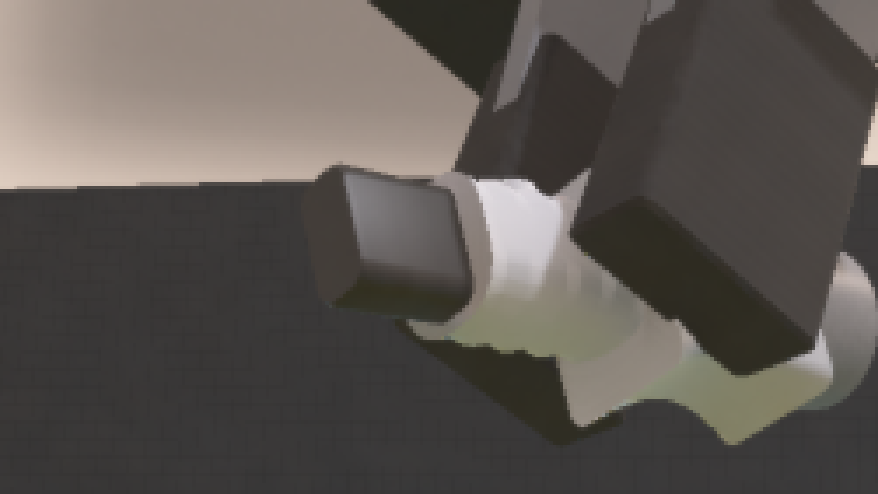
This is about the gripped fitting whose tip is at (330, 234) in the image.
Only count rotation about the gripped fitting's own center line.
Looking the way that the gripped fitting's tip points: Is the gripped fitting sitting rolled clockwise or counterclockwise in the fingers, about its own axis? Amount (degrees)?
Clockwise, 10°
